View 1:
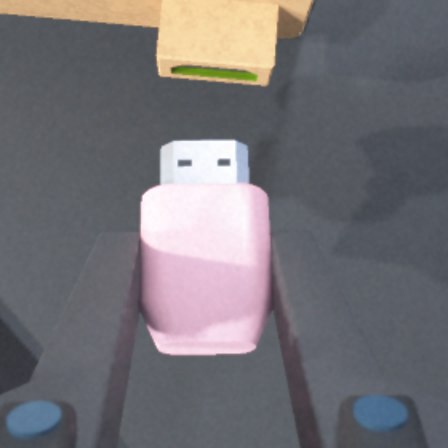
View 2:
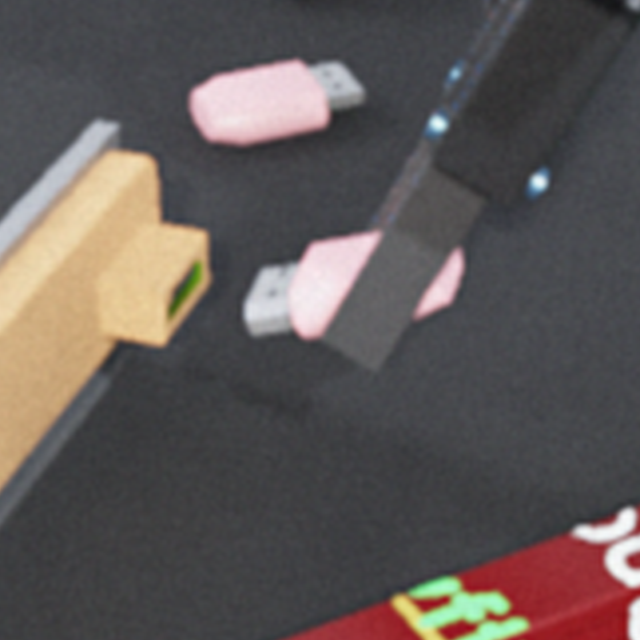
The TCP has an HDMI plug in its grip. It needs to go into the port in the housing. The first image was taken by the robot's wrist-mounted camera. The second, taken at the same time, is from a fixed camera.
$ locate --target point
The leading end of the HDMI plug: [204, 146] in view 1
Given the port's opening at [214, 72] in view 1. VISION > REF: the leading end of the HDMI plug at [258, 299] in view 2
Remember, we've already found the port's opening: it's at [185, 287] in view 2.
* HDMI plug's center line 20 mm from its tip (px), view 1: [205, 261]
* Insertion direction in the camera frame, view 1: [0.09, -0.97, 0.24]
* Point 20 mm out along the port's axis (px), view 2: [299, 307]
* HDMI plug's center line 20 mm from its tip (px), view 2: [372, 280]
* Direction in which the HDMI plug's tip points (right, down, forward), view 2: [-0.91, 0.22, 0.35]
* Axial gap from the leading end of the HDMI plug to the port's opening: 13 mm
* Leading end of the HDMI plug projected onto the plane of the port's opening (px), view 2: [184, 286]
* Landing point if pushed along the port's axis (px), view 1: [211, 71]
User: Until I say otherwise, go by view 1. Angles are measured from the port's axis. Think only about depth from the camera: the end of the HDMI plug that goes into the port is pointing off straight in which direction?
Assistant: Away from the camera
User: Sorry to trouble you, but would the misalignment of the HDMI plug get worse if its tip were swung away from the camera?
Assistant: Yes
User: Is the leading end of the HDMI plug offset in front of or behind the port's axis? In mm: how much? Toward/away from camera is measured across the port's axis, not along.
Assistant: 1 mm in front
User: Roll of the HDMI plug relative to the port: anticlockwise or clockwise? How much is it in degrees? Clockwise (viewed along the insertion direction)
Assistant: 2° anticlockwise
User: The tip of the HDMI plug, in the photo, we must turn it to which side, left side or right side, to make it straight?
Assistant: right
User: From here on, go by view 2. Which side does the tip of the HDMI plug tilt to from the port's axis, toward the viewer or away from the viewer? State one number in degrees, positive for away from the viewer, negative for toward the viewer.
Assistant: 5
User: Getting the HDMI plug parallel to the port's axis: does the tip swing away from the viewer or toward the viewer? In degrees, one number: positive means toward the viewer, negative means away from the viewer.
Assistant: 5
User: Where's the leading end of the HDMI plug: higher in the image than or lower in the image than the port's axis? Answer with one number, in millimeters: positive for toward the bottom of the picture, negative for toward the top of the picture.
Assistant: 0
